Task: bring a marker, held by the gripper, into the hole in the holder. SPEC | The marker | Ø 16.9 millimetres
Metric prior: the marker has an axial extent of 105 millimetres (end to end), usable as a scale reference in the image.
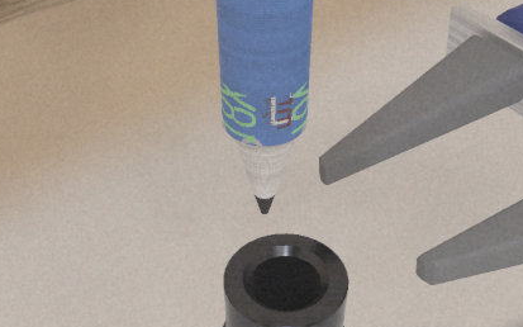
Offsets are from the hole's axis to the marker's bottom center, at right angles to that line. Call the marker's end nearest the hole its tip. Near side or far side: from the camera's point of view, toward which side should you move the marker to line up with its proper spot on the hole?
Near side

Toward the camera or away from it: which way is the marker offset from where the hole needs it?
Away

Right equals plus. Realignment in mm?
5 mm

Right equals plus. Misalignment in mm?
-5 mm
